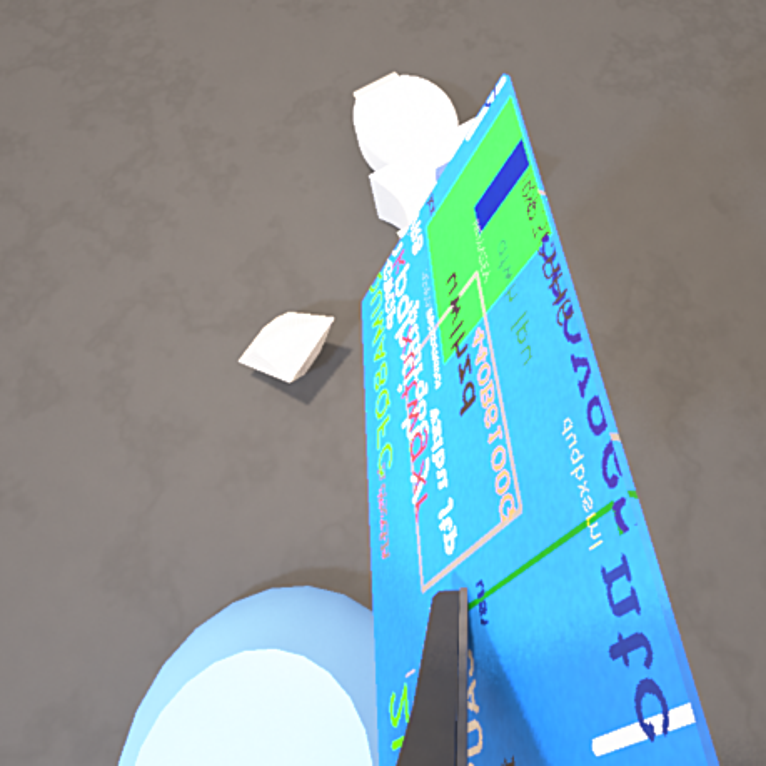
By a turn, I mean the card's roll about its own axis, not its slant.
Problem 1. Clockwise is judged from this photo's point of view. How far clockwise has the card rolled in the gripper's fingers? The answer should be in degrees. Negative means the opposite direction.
28
